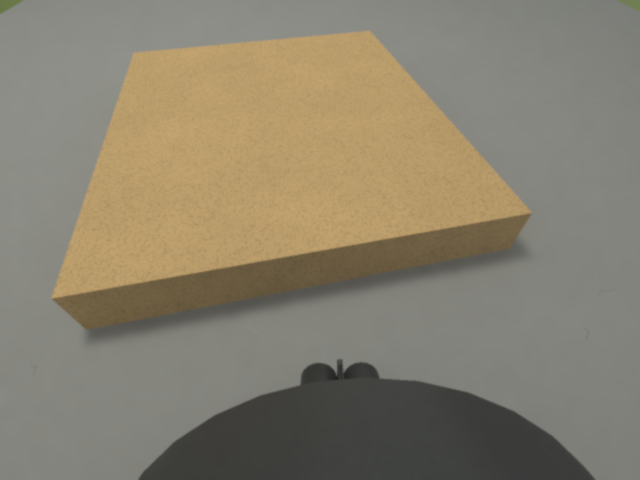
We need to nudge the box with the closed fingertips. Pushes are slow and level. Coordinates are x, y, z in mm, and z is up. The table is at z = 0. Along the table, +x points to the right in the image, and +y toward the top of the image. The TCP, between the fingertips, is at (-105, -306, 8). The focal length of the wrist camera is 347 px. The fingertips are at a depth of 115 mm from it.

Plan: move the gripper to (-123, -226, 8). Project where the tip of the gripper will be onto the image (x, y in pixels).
(295, 208)

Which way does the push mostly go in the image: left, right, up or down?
up

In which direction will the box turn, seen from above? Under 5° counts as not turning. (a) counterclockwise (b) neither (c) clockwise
b
